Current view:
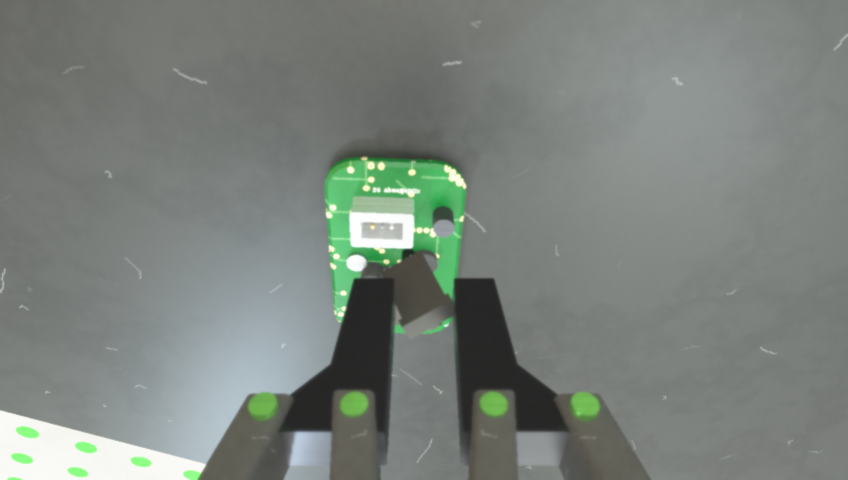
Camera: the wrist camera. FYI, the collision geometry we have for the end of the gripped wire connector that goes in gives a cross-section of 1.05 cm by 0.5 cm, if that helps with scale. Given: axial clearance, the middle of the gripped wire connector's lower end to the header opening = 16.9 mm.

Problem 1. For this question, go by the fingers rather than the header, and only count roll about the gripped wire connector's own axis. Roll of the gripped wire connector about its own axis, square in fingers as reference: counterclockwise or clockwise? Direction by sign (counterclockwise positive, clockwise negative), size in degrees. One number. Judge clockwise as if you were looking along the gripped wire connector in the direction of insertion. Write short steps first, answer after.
Across its leading end, its midline runs from [384, 277] to [423, 255]
Square in the fingers, that would run from [382, 272] to [424, 260]
So it's rolled about 20° counterclockwise
=> 20
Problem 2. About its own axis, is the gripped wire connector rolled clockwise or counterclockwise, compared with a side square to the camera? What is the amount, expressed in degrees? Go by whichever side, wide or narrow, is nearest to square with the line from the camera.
3° counterclockwise
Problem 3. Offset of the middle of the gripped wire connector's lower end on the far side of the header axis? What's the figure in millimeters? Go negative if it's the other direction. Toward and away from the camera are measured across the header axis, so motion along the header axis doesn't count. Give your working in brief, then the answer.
Leading end at [404, 266], header at [381, 230]
Gap along the axis ≈ 16.9 mm
Pushed straight in, it lands at [405, 224]
Its miss has a component of 8.3 px closer to the camera
Scale that way ≈ 3.09 px/mm
Offset = 8.3 / 3.09 = 2.7 mm
=> -2.7
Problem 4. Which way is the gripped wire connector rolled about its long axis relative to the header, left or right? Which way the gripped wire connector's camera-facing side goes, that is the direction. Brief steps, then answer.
Across its leading end, its midline runs from [384, 277] to [423, 255]
Matched to the header, that would run from [382, 271] to [424, 261]
So it's rolled about 24° left
=> Left
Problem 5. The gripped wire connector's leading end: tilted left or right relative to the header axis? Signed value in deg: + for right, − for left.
-21
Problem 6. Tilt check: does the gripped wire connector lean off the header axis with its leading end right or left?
Left
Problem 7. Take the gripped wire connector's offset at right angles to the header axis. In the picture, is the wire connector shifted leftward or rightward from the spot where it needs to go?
It's shifted rightward.
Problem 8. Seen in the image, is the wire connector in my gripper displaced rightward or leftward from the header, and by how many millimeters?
Rightward, 6.1 mm
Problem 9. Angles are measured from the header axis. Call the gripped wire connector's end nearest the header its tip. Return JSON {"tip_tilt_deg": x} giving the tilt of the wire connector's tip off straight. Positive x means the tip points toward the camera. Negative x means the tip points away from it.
{"tip_tilt_deg": 3}
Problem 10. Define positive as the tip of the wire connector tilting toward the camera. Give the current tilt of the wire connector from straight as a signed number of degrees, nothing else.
3
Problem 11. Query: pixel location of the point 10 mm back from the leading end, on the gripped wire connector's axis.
[419, 296]
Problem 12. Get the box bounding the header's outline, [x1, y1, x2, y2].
[360, 221, 403, 240]
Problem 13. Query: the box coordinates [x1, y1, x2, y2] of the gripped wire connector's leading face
[380, 249, 427, 282]
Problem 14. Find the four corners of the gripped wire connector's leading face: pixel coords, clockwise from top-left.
[380, 271], [420, 249], [427, 261], [388, 282]
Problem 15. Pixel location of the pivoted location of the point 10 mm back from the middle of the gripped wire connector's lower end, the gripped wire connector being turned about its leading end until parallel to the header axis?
[402, 295]
